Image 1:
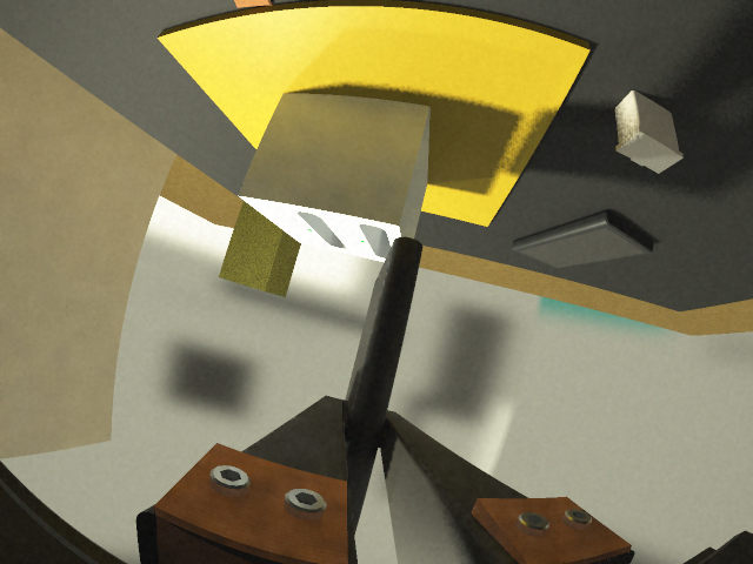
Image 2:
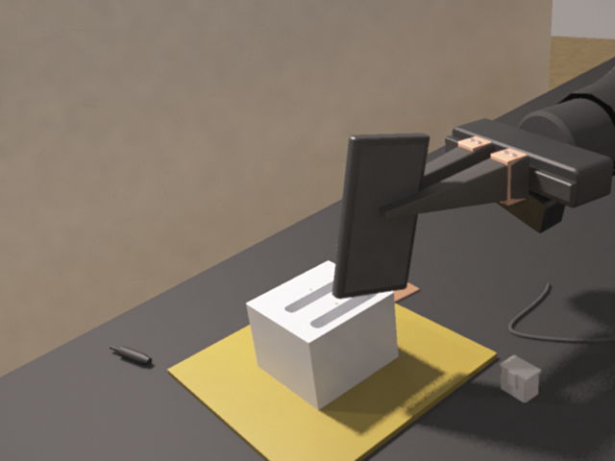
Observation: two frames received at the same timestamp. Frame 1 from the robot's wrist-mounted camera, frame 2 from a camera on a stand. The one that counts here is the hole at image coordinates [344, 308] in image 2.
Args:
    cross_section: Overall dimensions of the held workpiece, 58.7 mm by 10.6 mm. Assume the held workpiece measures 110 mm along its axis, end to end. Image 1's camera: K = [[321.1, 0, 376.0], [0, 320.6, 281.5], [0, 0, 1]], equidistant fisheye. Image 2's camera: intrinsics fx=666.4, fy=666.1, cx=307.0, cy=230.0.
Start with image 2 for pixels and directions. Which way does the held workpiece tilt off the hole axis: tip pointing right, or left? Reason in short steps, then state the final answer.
Tip at (370, 291)
50 mm back along its center line: (378, 224)
If it were straight, that would be at (364, 227)
The difference has a component of 15.1 px right
At about 1.52 px/mm, that's 15.1 / 1.52 = 9.9 mm
Its tail end leans asin(9.9 / 50) = 11° that way, so its tip points left
Final answer: Left

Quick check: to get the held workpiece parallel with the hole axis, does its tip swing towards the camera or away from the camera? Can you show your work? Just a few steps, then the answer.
Tip at (370, 291)
50 mm back along its center line: (378, 224)
If it were straight, that would be at (364, 227)
The difference has a component of 3.5 px away from the camera
At about 0.68 px/mm, that's 3.5 / 0.68 = 5.1 mm
Its tail end leans asin(5.1 / 50) = 6° that way, so its tip points towards the camera
Final answer: Away

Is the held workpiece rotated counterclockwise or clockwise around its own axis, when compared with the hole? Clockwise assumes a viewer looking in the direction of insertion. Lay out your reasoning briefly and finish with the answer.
Across its tip, its midline runs from (334, 297) to (403, 286)
Matched to the hole, that would run from (339, 301) to (397, 283)
So it's rolled about 13° clockwise
Final answer: Clockwise

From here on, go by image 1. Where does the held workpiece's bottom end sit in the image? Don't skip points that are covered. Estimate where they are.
(395, 266)

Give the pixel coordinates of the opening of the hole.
(379, 245)

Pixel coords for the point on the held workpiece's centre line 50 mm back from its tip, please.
(367, 382)

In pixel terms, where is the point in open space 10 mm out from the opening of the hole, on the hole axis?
(374, 264)

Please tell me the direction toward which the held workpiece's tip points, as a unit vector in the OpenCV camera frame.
[0.23, -0.91, 0.33]

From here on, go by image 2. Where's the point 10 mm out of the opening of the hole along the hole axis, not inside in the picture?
(343, 295)

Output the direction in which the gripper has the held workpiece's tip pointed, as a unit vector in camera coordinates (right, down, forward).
[-0.09, 0.93, 0.35]

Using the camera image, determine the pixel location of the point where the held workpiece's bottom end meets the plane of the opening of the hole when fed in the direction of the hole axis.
(371, 305)

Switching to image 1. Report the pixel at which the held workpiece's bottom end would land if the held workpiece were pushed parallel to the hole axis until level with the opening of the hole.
(401, 242)
